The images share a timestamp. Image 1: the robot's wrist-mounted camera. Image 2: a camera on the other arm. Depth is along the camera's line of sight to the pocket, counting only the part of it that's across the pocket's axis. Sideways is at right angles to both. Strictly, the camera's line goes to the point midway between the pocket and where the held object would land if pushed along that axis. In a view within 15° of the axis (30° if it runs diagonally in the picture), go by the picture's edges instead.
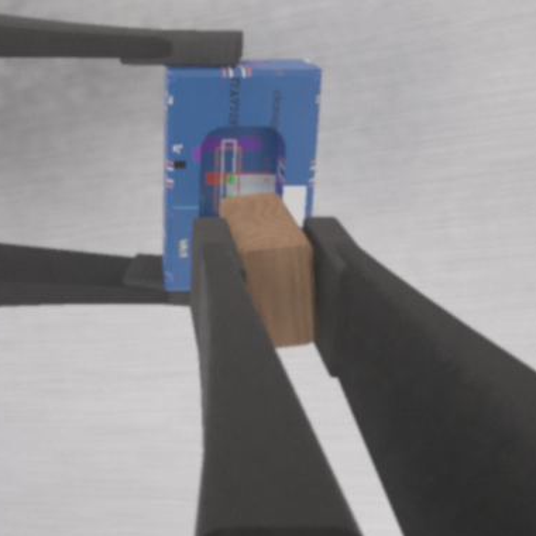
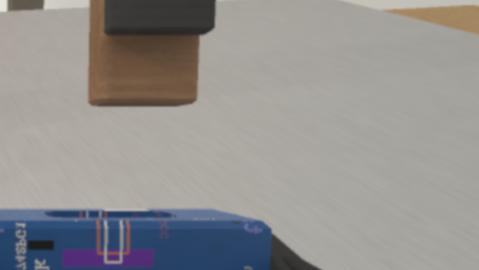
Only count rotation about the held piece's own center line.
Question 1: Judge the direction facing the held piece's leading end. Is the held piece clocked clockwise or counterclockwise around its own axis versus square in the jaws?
Clockwise
